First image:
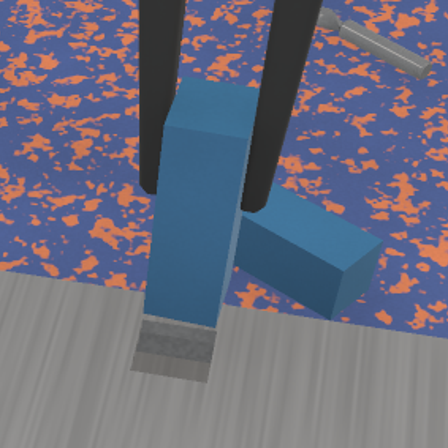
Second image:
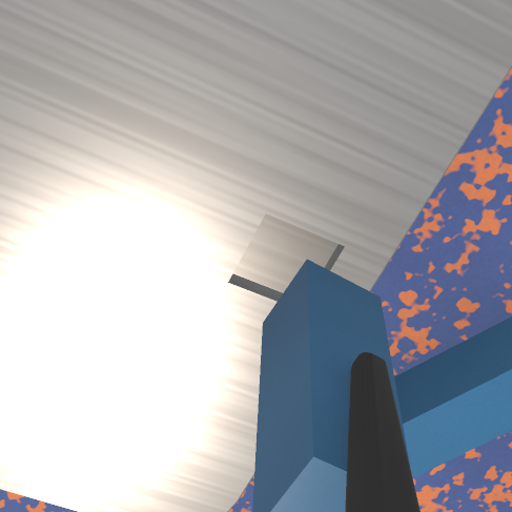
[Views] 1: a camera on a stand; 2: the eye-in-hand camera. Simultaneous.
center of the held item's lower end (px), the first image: (187, 296)
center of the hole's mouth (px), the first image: (174, 350)
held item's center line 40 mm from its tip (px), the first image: (211, 131)
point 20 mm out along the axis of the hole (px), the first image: (186, 274)
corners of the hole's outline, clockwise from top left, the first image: (142, 319), (217, 331), (207, 383), (130, 370)
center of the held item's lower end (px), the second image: (321, 309)
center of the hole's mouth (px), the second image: (286, 264)
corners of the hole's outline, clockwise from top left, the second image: (265, 213), (344, 246), (305, 312), (228, 282)
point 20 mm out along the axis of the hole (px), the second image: (290, 333)
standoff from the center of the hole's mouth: 0.009 m
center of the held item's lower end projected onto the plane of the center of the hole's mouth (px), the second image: (317, 280)
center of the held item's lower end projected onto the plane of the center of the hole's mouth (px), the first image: (181, 329)

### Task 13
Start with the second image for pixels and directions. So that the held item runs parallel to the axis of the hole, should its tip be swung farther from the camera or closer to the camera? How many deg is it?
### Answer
closer, 2 degrees

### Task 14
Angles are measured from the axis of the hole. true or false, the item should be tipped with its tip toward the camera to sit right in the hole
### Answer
true

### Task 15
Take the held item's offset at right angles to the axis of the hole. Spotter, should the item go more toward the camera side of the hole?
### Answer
Yes

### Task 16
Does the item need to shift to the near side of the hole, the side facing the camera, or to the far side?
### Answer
near

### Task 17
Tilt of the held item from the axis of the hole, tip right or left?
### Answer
right

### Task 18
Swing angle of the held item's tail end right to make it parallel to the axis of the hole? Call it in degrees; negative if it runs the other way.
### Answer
+2

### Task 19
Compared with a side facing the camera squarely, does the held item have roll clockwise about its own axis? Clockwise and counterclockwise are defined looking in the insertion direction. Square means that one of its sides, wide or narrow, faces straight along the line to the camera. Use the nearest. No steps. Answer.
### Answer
yes

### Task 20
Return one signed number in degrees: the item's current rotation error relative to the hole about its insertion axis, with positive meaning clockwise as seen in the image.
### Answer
4

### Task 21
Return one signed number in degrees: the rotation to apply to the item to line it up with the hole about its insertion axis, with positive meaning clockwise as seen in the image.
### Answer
-4
